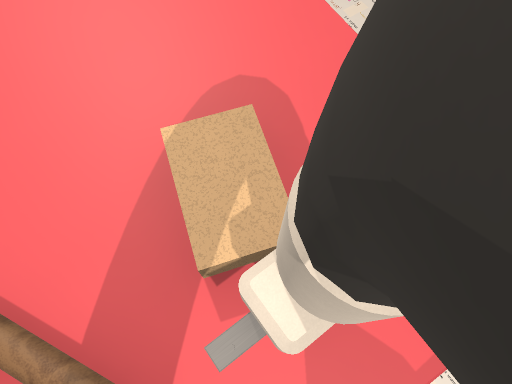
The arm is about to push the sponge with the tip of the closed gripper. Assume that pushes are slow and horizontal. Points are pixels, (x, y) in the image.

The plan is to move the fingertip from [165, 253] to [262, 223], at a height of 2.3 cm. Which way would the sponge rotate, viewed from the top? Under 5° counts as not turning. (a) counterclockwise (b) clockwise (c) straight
a
